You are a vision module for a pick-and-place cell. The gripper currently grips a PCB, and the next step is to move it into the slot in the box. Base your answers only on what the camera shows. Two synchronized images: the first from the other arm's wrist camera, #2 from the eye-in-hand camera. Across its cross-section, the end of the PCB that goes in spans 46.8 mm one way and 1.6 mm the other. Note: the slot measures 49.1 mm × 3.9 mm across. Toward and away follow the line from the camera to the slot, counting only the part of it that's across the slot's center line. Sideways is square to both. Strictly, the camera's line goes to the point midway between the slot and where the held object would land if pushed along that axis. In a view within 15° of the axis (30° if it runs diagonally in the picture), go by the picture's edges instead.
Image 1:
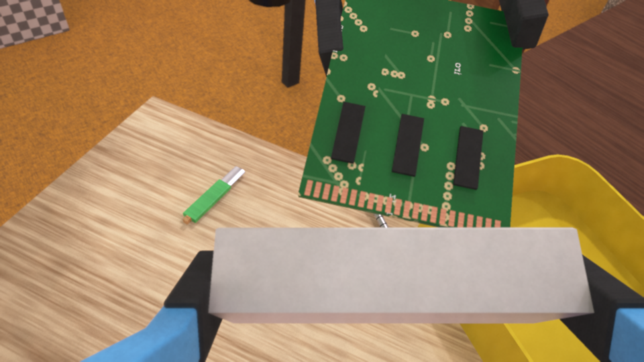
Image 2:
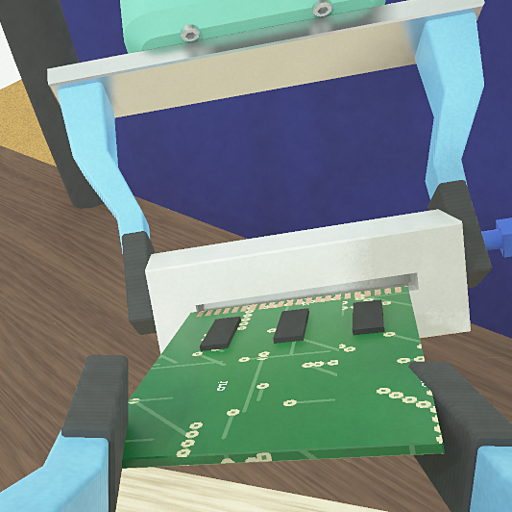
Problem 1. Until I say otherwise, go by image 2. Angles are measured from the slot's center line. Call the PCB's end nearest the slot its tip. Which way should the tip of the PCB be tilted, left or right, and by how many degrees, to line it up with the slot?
Left, 12 degrees
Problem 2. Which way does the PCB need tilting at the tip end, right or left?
Left
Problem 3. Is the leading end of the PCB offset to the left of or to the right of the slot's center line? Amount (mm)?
2.7 mm left
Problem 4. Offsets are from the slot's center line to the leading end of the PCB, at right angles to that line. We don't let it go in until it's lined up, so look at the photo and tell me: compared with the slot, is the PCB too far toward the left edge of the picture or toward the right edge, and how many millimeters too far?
Toward the left edge, 2.7 mm
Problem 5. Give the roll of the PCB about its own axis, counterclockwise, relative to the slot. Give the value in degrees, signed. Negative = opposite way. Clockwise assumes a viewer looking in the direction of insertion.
3
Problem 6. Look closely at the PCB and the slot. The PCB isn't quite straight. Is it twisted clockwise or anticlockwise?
anticlockwise
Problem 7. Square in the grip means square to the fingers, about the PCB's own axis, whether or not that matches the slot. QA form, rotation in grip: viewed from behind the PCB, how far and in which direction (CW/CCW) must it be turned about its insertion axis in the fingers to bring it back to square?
14° CW
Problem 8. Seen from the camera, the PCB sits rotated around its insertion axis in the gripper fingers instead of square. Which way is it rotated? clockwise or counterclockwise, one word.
counterclockwise
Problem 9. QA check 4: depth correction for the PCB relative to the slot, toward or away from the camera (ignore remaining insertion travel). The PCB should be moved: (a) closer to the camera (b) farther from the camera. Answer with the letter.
b
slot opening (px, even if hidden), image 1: [389, 241]
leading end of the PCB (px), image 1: [401, 218]
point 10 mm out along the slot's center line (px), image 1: [386, 198]
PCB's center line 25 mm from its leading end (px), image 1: [417, 119]
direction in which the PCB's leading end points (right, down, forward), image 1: [-0.21, 0.91, -0.35]
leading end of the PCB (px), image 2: [294, 302]
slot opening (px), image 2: [305, 297]
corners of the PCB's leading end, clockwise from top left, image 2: [192, 311], [405, 285], [406, 293], [194, 318]
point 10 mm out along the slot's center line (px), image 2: [312, 311]
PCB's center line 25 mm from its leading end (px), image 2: [281, 347]
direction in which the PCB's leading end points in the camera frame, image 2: [0.27, -0.25, 0.93]
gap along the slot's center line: 4.9 mm
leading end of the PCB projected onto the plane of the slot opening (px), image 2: [291, 296]
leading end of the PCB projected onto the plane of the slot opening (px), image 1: [403, 240]
